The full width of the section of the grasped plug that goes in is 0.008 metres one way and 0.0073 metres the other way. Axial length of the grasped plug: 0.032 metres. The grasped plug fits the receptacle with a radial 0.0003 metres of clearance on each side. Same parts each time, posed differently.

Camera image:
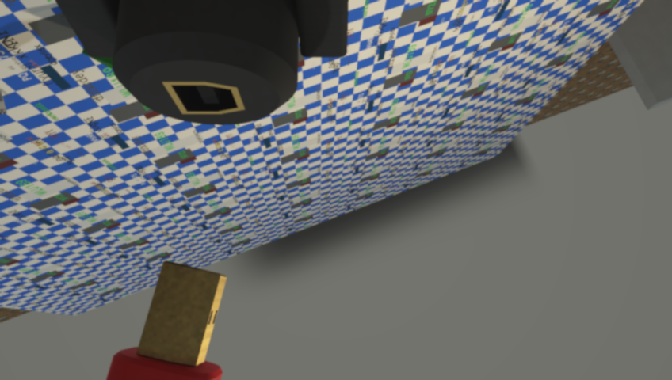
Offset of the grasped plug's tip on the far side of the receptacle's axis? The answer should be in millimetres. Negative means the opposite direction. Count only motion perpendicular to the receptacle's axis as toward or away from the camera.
1.7
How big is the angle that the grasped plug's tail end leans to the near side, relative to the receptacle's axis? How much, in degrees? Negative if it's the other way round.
-7
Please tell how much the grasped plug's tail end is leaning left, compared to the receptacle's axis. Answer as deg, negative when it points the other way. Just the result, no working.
12
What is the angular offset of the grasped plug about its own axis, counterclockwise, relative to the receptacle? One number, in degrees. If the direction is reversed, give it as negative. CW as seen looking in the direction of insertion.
-3
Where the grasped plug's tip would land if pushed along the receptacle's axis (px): (209, 103)
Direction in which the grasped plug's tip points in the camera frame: [0.23, -0.95, 0.20]

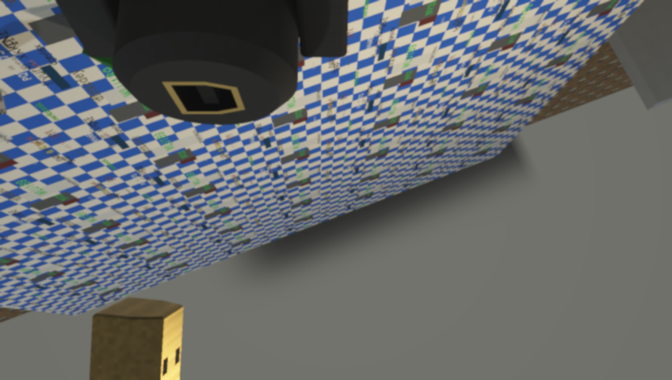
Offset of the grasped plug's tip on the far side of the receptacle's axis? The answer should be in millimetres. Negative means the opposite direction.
-8.5
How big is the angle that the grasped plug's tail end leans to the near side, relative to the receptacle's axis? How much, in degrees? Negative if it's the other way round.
-19
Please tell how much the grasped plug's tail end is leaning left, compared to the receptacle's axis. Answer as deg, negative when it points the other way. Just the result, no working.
-1
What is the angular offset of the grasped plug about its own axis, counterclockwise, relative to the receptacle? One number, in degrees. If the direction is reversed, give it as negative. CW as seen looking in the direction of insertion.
5
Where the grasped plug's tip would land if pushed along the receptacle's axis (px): (165, 65)
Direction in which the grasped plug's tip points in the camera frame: [0.07, -1.00, -0.04]

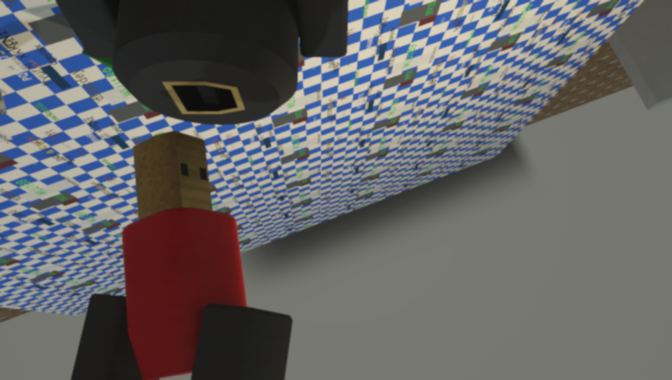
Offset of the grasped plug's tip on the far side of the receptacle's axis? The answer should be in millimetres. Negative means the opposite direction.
4.1
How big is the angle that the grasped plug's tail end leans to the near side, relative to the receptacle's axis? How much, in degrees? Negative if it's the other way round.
3
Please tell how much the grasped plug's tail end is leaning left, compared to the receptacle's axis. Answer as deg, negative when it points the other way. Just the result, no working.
-9
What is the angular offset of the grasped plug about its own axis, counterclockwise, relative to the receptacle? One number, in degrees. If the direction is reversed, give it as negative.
33
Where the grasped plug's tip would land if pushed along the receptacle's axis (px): (175, 106)
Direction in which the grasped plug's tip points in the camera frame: [-0.17, -0.94, 0.28]
